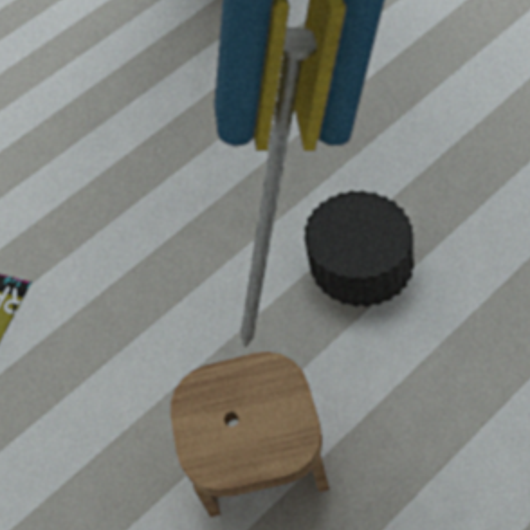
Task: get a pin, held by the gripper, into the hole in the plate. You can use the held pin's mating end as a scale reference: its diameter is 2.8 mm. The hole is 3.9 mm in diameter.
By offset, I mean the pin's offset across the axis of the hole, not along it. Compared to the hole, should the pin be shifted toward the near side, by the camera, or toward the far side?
Toward the far side, 9.1 mm.
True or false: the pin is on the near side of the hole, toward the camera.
True
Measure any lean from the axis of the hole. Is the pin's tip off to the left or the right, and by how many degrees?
The left, 15.5°
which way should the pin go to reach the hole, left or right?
left
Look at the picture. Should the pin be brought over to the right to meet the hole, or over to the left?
left
